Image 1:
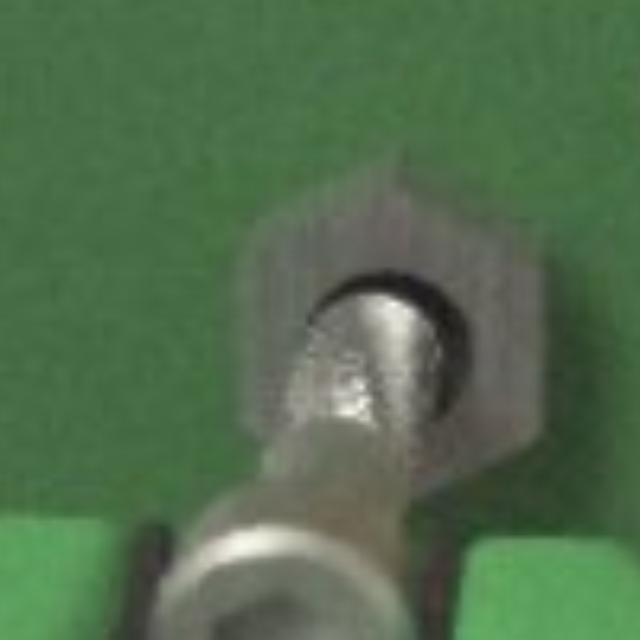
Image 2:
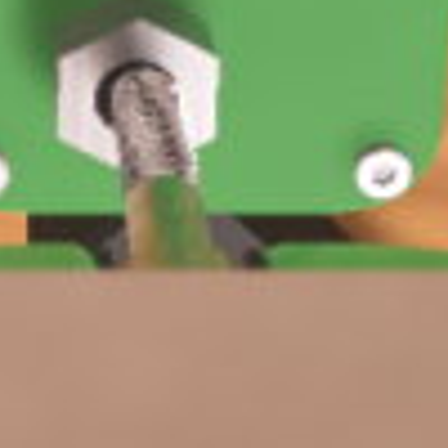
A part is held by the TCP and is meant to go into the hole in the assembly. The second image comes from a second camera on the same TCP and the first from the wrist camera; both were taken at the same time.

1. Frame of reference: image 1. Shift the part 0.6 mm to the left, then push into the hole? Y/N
No. That move goes the wrong way. Move the part 0.6 mm to the right. Then guide it straight in.

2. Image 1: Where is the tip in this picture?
(373, 355)

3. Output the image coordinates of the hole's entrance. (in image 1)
(389, 351)

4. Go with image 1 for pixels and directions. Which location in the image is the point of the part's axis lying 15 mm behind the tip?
(333, 485)

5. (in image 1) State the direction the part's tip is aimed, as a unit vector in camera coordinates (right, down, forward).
[0.00, -0.37, 0.93]

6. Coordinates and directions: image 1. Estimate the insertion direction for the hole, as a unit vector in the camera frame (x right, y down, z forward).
[0.00, -0.37, 0.93]

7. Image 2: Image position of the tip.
(145, 98)

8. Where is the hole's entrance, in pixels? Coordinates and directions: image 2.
(137, 99)

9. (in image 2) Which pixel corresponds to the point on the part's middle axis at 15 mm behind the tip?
(164, 205)

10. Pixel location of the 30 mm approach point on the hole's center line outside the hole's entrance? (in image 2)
(176, 342)

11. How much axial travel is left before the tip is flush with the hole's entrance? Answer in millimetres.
0.1 mm

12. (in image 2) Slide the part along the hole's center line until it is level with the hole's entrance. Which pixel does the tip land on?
(145, 97)

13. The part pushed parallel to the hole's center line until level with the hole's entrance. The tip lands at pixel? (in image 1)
(373, 354)

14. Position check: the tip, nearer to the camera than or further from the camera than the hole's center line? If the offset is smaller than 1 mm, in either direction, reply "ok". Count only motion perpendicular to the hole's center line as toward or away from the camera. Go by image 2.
ok
